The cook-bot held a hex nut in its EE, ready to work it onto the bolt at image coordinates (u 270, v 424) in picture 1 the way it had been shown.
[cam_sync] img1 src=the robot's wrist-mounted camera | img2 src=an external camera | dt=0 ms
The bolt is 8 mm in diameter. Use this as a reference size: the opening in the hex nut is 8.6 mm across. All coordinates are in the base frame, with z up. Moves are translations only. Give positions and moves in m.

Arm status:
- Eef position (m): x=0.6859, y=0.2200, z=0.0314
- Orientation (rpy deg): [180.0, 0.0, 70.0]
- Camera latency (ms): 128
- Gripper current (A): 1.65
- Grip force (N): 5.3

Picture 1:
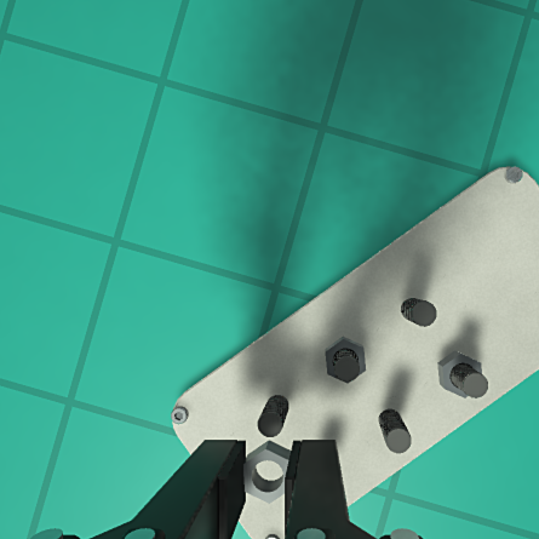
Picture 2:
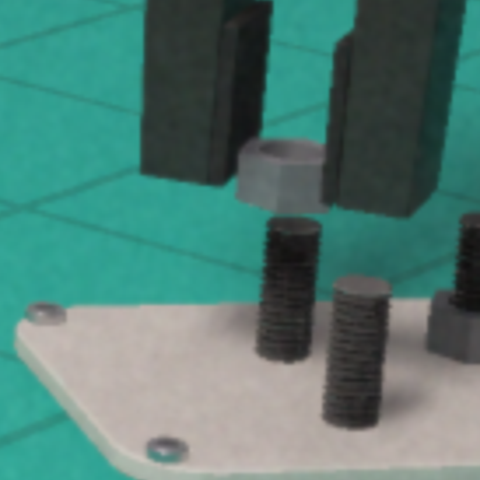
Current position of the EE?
x=0.6859, y=0.2200, z=0.0314
